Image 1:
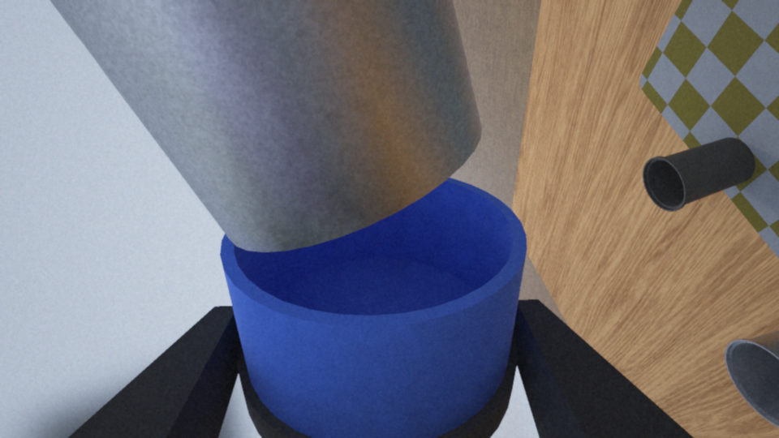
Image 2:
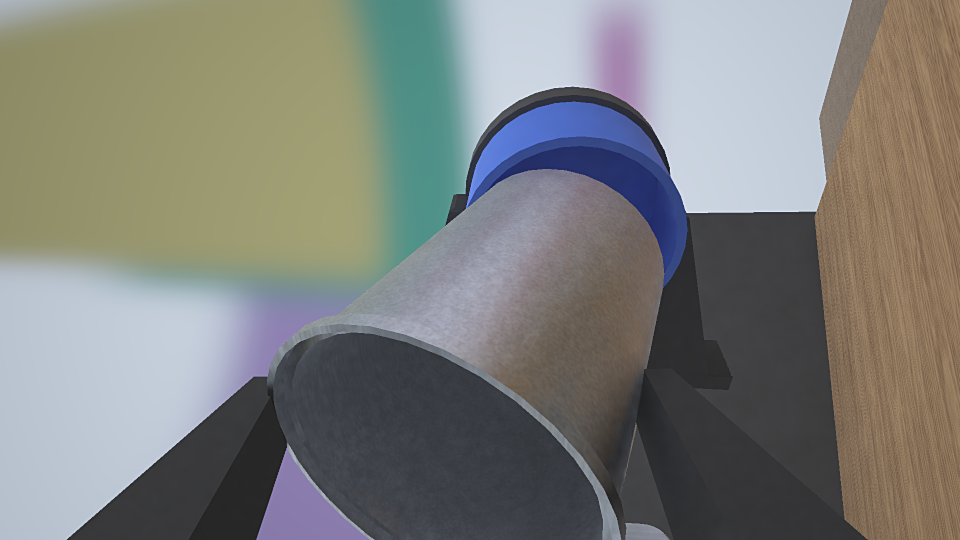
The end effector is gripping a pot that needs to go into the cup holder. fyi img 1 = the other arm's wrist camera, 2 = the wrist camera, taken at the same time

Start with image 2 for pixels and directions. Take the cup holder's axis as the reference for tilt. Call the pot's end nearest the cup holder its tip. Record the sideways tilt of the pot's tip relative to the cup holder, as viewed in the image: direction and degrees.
Right, 20°
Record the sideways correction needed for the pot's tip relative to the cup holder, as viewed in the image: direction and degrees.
Left, 20°
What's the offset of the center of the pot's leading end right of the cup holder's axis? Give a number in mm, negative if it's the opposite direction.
-3.3
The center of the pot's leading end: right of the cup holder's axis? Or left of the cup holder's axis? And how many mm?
Left, 3.3 mm
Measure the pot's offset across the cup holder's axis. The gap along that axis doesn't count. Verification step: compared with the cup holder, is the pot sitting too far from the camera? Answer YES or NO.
NO
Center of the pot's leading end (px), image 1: [350, 168]
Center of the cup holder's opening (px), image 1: [374, 224]
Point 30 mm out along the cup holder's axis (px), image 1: [367, 23]
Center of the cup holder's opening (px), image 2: [571, 243]
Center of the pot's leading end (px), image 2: [557, 265]
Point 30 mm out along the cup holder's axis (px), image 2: [582, 335]
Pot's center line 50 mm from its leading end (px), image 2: [438, 459]
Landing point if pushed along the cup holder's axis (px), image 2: [555, 240]
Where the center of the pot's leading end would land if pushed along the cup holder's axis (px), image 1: [353, 222]
